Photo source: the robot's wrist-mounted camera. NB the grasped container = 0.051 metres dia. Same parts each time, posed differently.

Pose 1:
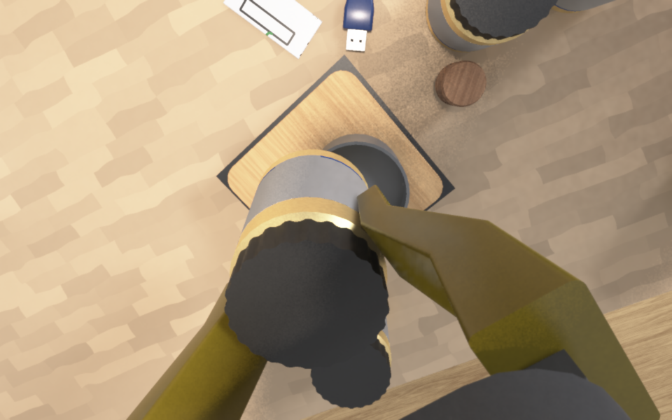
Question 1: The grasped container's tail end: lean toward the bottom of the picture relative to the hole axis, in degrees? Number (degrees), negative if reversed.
11
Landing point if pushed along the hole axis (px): (319, 185)
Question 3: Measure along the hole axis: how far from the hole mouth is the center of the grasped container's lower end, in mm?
Hard to tell when looking along the axis: about 19 to 41 mm. A side view would settle it.

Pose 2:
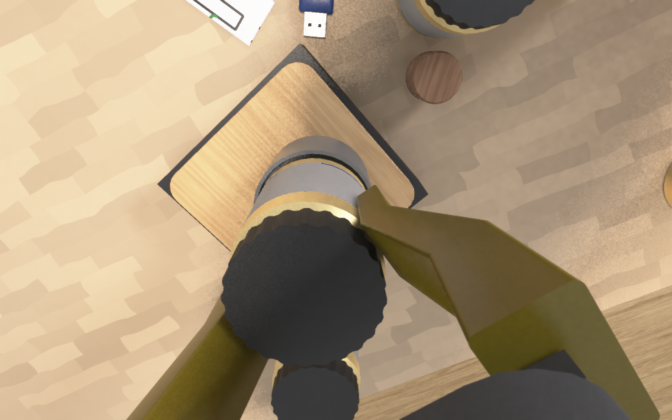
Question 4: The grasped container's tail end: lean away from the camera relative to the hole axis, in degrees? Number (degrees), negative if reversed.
0
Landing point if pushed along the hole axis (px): (314, 211)
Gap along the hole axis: 0.3 mm
